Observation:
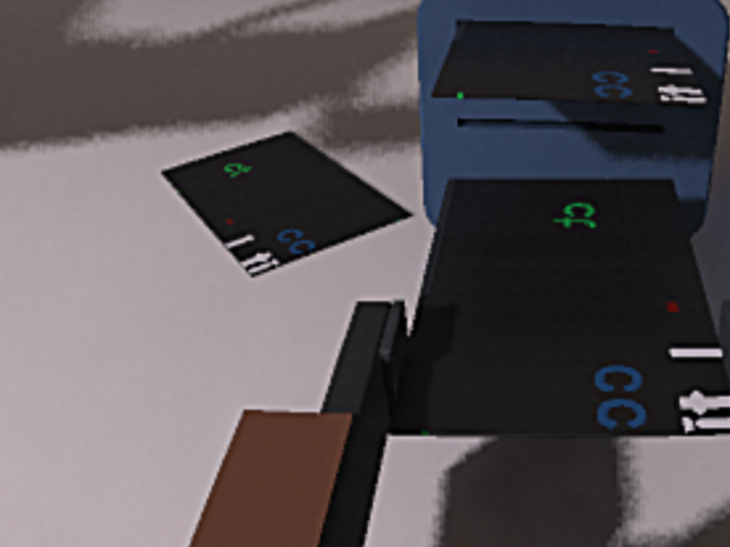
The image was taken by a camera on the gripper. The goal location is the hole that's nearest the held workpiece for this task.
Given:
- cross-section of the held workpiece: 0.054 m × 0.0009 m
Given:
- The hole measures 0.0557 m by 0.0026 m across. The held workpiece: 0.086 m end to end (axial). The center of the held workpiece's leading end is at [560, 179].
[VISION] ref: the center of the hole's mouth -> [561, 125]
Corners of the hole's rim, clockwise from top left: [457, 118], [665, 125], [664, 134], [457, 127]
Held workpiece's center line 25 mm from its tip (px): [561, 231]
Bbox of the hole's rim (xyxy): [457, 118, 665, 134]
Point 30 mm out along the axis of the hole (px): [562, 175]
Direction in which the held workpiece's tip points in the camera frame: [0.00, -0.51, 0.86]
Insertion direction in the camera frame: [0.00, -0.51, 0.86]
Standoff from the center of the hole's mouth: 26 mm
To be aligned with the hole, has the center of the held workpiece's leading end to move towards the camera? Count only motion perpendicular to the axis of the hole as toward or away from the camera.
Yes
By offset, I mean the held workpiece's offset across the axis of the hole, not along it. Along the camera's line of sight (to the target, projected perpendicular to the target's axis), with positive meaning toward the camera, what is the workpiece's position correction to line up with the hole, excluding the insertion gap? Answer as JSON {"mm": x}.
{"mm": 3}
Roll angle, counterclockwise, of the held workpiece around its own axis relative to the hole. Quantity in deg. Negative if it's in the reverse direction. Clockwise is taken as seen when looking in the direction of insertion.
+2
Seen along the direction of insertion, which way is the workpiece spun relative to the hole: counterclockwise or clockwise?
It's spun counterclockwise.
